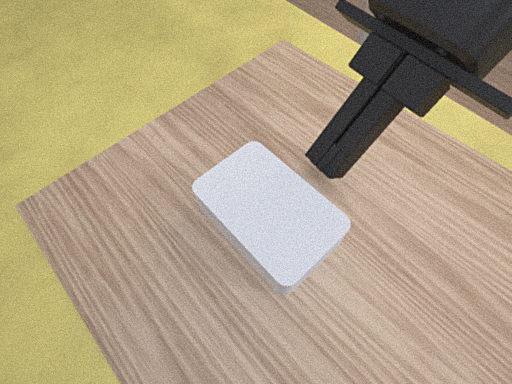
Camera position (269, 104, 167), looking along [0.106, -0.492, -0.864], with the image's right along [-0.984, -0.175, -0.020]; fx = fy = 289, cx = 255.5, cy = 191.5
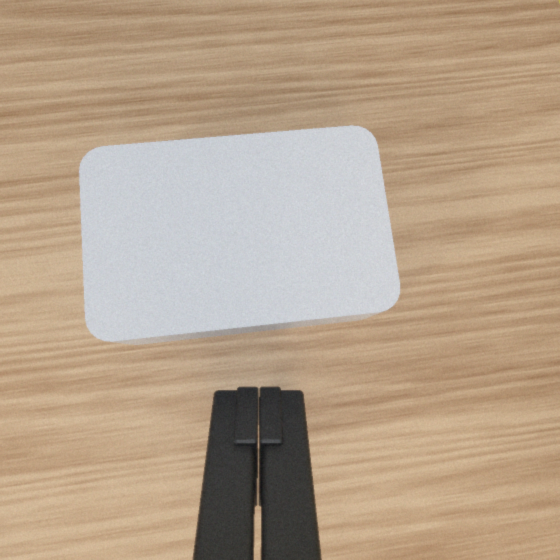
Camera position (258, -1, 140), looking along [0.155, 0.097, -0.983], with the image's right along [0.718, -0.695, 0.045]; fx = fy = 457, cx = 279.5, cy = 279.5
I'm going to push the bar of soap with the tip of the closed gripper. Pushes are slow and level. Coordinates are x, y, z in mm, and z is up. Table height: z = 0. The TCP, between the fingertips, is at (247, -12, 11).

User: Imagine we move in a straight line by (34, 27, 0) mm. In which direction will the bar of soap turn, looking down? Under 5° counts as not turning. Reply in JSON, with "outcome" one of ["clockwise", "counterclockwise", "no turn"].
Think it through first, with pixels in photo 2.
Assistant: The push goes from (258, 419) to (279, 264).
In photo 2, it goes mostly up.
The center of mass is at (240, 239).
The push's line passes right of the center of mass.
Pushing up, right of the center of mass, turns it counterclockwise.
Answer: {"outcome": "counterclockwise"}
